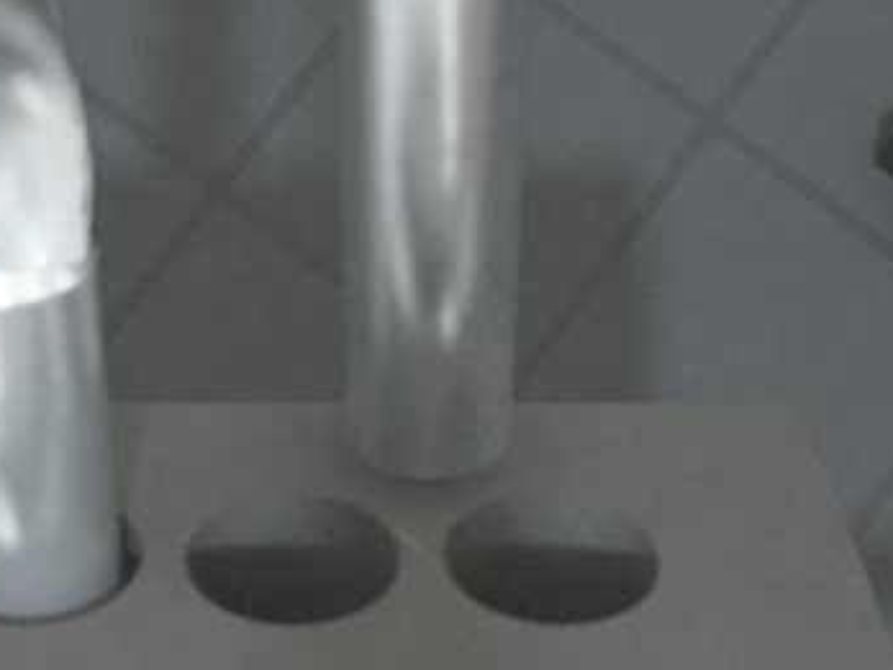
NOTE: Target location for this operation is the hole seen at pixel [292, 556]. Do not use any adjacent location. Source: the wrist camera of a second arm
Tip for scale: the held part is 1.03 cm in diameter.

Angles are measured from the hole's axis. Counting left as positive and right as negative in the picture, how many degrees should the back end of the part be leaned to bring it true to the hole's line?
-1.9°

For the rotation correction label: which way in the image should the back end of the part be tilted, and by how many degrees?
Right, 1.9°

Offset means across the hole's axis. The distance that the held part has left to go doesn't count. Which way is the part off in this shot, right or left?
It's off to the right.

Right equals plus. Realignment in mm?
-8.2 mm

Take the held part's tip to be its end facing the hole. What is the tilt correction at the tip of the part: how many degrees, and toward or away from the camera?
3.2° toward the camera

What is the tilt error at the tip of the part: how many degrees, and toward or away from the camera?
3.2° away from the camera

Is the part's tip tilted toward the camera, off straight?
No.

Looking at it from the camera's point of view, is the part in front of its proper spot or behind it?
behind

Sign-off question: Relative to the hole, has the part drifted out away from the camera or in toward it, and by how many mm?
Out away from the camera, 10.2 mm
